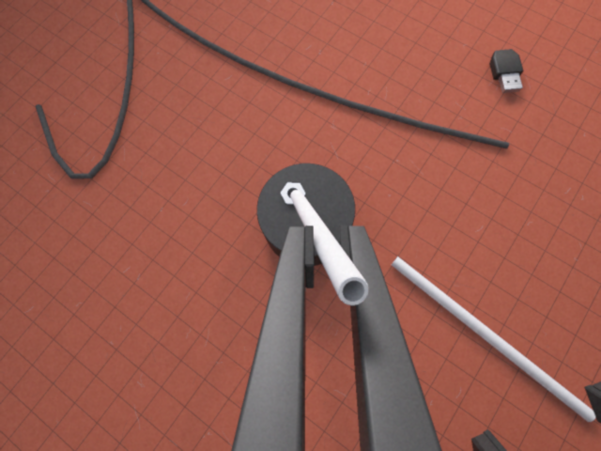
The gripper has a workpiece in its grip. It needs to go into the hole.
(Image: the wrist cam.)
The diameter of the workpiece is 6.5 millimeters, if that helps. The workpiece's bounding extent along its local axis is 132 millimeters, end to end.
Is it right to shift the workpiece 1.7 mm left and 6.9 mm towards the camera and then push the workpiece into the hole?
Not yet. That move goes the wrong way. Swing the workpiece's upper end 4° left and 30° away from the camera, pivoting on its leading end. Shift the workpiece 1.7 mm left and 6.9 mm away from the camera. Then push it straight in.
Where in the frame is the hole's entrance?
(293, 193)
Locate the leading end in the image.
(296, 196)
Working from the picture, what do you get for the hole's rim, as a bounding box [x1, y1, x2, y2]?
[287, 187, 299, 198]
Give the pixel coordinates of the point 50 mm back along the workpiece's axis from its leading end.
(307, 214)
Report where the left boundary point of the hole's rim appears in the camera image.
(287, 194)
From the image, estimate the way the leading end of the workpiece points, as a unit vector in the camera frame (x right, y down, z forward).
[-0.10, -0.22, 0.97]
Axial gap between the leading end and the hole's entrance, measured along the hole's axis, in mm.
12.5 mm
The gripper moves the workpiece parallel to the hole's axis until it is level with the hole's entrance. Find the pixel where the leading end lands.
(297, 203)
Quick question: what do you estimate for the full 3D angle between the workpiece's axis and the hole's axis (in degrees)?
30°
